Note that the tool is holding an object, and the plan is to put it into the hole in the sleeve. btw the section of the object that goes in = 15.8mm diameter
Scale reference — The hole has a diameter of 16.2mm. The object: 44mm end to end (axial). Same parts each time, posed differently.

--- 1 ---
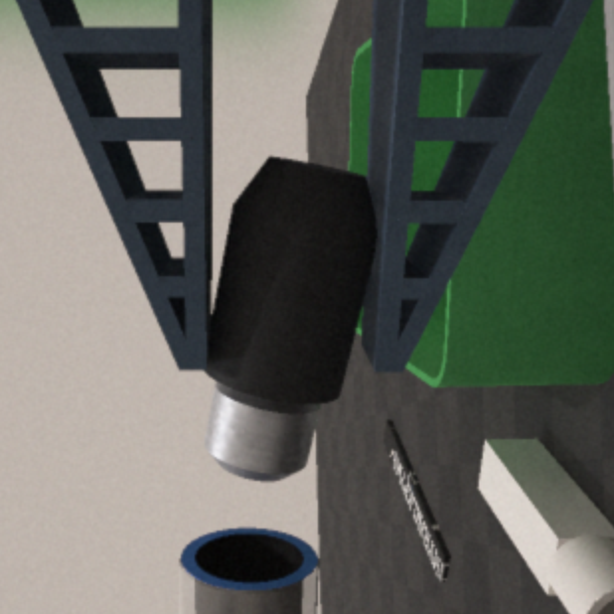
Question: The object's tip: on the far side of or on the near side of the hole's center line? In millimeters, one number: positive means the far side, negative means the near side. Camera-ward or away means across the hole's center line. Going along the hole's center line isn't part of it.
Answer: +6.5
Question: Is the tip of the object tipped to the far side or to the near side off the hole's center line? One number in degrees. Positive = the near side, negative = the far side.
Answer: -1
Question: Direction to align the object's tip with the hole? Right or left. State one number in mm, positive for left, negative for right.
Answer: +0.4
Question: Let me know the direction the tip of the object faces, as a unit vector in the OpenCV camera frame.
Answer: [-0.19, 0.92, 0.35]

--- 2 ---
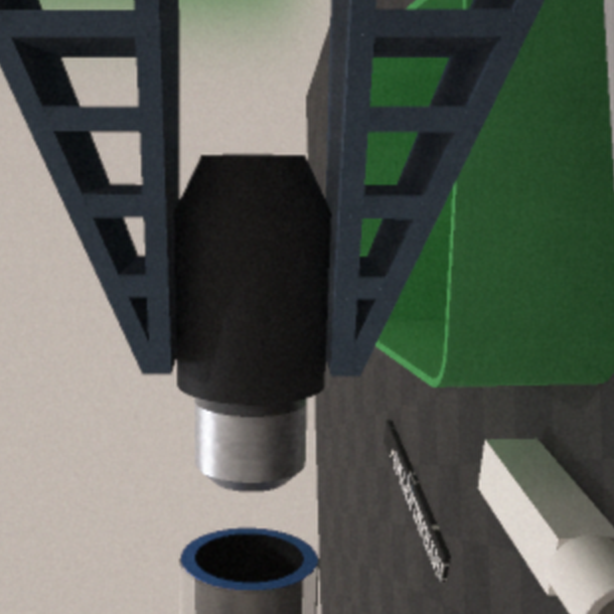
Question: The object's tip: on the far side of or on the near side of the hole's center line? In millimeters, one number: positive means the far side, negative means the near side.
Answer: 0.0
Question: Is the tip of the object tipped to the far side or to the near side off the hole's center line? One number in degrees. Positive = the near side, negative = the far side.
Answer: 0
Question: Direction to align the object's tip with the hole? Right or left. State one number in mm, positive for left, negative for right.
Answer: 0.0
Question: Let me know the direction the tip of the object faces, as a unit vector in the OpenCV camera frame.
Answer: [0.00, 0.95, 0.32]

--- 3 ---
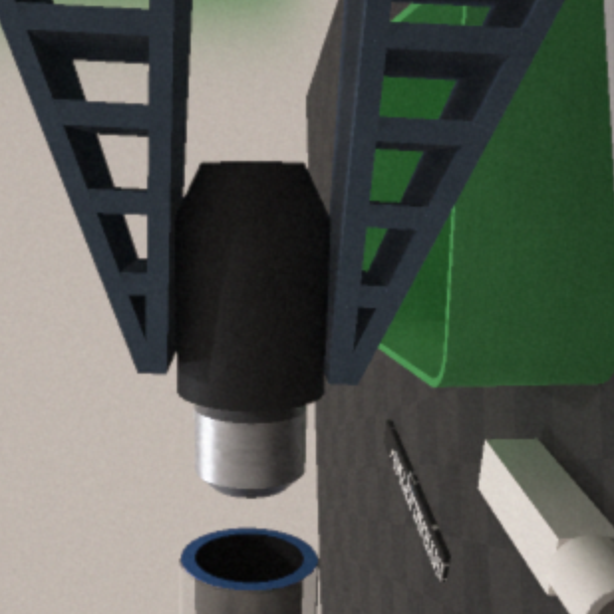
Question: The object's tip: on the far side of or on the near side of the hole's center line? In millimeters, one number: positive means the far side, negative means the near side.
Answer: -0.2
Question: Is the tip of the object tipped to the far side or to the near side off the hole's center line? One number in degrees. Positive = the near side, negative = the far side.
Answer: 0
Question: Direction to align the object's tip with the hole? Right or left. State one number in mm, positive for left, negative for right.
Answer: 0.0
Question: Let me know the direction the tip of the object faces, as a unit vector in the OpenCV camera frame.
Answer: [0.00, 0.95, 0.32]

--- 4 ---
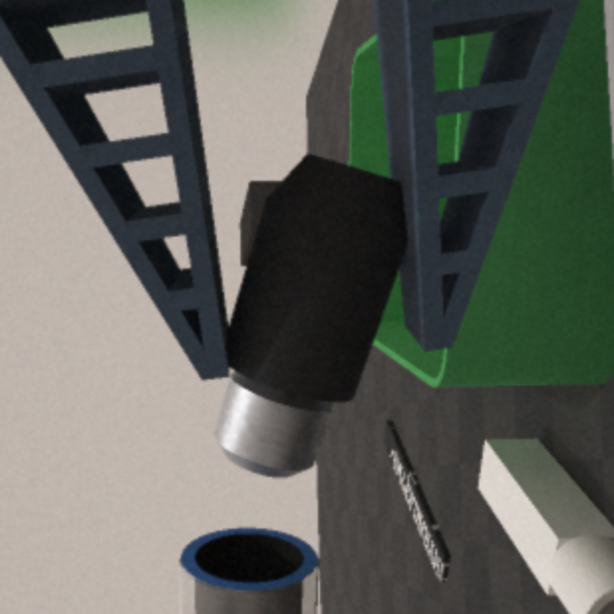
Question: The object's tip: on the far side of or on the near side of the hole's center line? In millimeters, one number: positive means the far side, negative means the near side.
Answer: +6.3
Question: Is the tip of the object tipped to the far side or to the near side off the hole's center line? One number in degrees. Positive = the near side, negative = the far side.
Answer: +1
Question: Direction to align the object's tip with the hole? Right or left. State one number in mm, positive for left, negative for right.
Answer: +1.4
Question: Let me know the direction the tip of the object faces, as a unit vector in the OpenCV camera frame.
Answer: [-0.28, 0.91, 0.30]

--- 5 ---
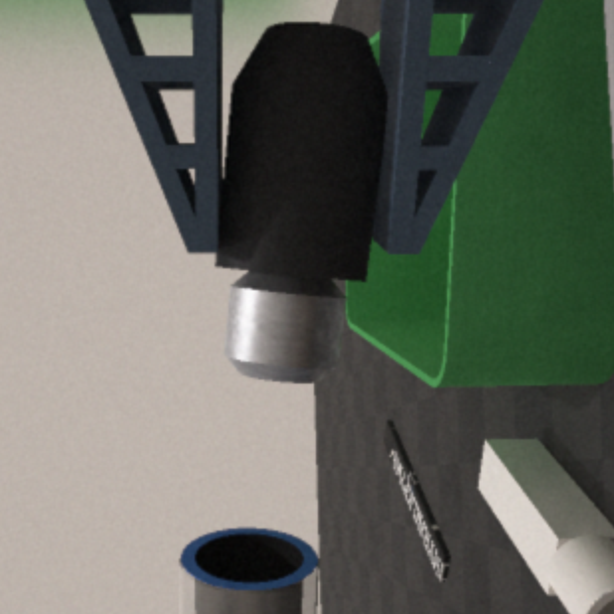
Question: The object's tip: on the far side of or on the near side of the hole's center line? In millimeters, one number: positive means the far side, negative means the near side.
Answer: 0.0
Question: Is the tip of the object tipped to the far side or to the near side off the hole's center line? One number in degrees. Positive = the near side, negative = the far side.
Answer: +8
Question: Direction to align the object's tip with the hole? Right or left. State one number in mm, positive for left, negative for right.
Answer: +3.9
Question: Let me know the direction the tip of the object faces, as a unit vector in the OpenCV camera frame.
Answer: [-0.10, 0.98, 0.20]

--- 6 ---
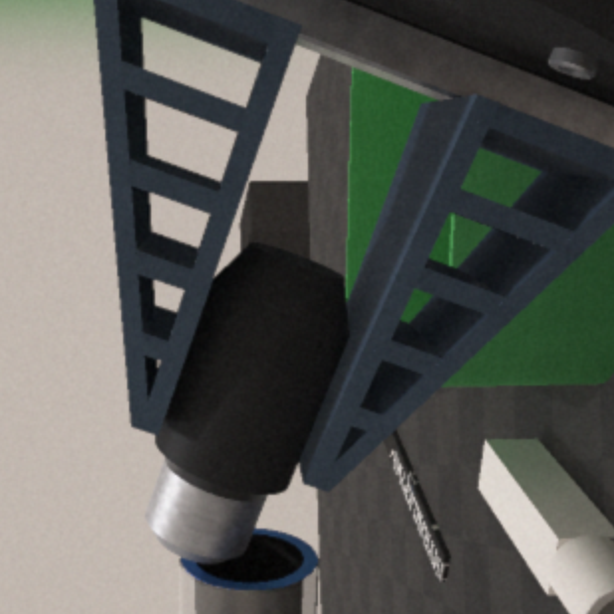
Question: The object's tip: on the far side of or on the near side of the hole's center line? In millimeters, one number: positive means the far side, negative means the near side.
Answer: +0.6
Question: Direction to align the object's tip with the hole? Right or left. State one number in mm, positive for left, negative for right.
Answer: -8.6
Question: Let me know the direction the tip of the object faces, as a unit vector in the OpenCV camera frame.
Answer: [-0.33, 0.89, 0.31]

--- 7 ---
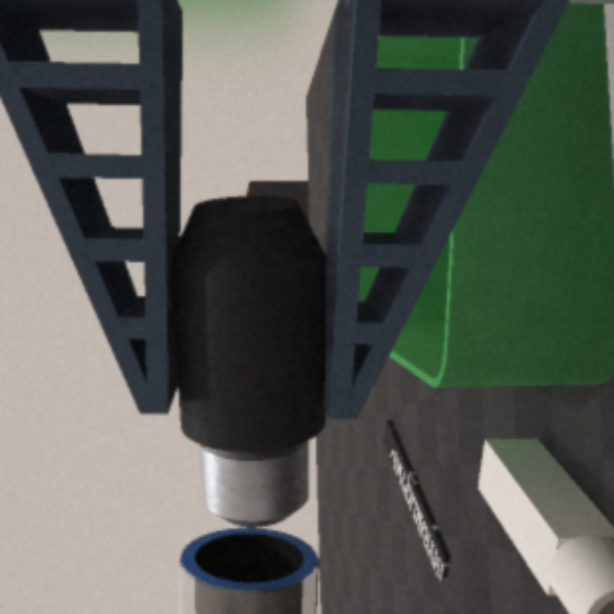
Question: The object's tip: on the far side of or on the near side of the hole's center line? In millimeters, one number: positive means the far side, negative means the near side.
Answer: +1.7
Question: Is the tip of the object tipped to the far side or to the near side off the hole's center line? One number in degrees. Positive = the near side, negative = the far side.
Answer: -5
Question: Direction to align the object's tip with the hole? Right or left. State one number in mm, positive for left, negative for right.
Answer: +0.9
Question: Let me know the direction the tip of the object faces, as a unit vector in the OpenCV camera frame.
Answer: [0.04, 0.91, 0.41]

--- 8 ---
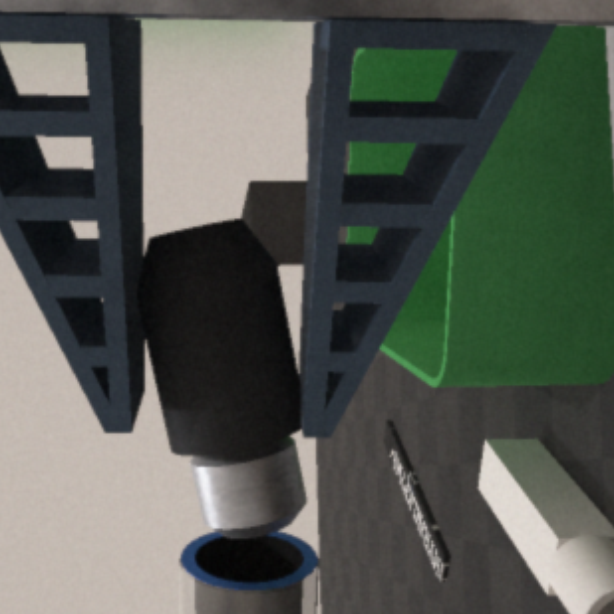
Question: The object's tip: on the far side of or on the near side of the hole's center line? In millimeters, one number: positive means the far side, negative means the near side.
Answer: +2.4
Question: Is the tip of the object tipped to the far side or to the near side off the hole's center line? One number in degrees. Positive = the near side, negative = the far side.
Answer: +7
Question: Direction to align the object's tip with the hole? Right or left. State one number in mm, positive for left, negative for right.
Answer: +1.3
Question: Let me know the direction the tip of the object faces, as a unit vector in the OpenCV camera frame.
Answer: [0.20, 0.96, 0.19]
